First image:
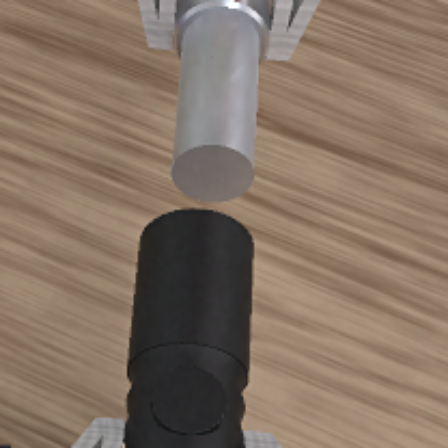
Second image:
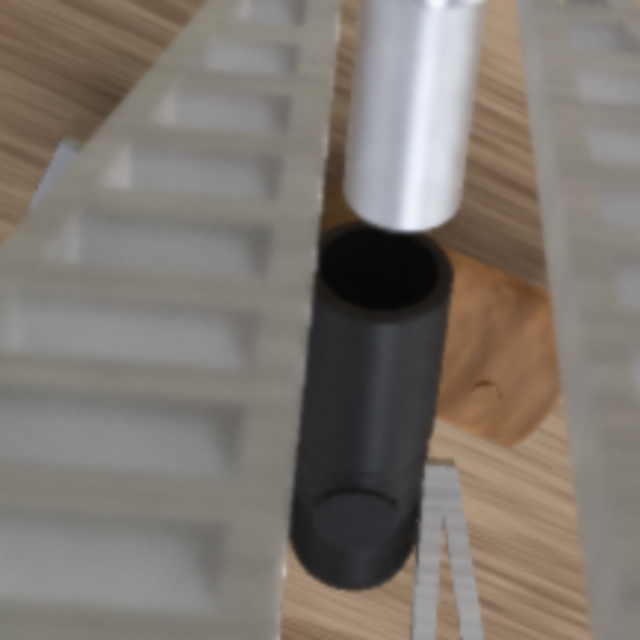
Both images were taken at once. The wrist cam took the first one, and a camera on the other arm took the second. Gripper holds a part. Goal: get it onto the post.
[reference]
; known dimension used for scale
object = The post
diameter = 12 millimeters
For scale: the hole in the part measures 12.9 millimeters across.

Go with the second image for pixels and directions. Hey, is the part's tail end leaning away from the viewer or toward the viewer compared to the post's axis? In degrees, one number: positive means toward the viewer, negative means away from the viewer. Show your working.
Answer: Leading end at x=378, y=267
30 mm back along its center line: x=358, y=467
If it were straight, that would be at x=358, y=467
The difference has a component of 0.0 px away from the viewer
At about 7.06 px/mm, that's 0.0 / 7.06 = 0.0 mm
Its tail end leans asin(0.0 / 30) = 0° that way
=> 0

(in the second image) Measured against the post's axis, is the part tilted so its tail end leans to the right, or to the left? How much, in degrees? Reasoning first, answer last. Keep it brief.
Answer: Leading end at x=378, y=267
30 mm back along its center line: x=358, y=467
If it were straight, that would be at x=358, y=467
The difference has a component of 0.0 px to the right
At about 8.66 px/mm, that's 0.0 / 8.66 = 0.0 mm
Its tail end leans asin(0.0 / 30) = 0° that way
=> 0°

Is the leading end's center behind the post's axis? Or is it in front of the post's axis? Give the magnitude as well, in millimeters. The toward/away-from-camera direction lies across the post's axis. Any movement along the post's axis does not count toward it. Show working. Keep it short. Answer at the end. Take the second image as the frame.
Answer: The second image: leading end at x=378, y=267, post at x=402, y=191
The first image: leading end at x=196, y=244, post at x=212, y=174
Let g be the gap along the axis, d the offset away from the second image's camera, and s the offset to the right in the second image
s ≈ -1.6 mm
In the second image it looks 8.2 mm out along the axis: 0.78 g - 0.63 d = 8.2
In the first image it looks 9.6 mm out along the axis: 0.75 g + 0.67 d + 0.01 s = 9.6
Solving: g = 11.6 mm, d = 1.4 mm
=> 1.4 mm behind
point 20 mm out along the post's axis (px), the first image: x=205, y=289
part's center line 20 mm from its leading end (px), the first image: x=188, y=367
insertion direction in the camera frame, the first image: [0.08, -0.89, 0.44]
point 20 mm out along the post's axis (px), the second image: x=386, y=338
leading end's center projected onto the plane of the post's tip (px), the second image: x=387, y=180
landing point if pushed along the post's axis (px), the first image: x=201, y=180

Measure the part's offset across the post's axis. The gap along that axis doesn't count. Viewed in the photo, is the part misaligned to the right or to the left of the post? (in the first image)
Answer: Left
